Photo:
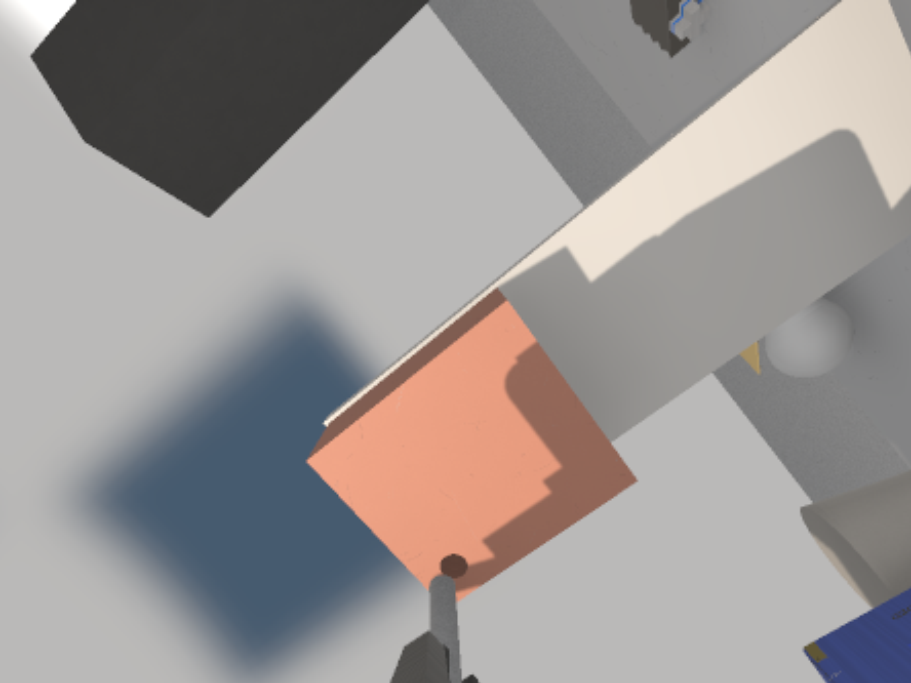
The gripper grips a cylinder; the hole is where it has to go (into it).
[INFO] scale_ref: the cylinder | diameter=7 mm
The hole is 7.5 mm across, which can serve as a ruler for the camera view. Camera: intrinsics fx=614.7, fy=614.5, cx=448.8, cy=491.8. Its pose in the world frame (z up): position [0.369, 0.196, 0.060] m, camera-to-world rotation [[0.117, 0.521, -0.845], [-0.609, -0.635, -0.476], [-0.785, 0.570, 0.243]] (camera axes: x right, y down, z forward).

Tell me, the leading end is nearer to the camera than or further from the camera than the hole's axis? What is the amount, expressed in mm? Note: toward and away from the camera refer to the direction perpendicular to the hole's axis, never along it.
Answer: 6 mm further
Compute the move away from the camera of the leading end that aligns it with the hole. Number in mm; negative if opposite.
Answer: -6
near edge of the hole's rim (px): (453, 554)
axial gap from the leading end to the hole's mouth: 0 mm
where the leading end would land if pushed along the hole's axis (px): (442, 584)
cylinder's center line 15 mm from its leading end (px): (443, 621)
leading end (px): (442, 585)
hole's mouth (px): (453, 566)
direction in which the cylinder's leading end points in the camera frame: [-0.03, -0.45, 0.89]
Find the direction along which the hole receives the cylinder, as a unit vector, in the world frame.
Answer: [-0.98, -0.18, 0.00]
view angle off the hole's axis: 30 degrees
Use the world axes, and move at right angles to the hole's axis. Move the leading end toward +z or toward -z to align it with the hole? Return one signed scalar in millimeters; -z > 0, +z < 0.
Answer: +6
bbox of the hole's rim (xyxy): [439, 554, 467, 578]
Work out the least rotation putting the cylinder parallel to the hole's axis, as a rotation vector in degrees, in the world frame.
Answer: [0, 1, 4]
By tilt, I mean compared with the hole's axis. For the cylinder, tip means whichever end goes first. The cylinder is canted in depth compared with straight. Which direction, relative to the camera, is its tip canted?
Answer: Toward the camera
